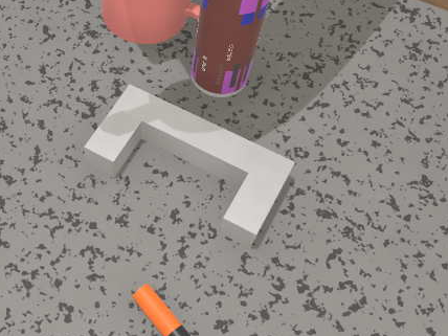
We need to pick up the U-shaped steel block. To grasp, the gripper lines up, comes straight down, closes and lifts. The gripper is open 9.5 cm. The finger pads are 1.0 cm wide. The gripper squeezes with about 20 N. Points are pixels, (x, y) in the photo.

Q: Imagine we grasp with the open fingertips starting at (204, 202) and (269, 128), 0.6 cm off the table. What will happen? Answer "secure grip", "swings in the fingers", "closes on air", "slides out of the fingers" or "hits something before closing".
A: swings in the fingers
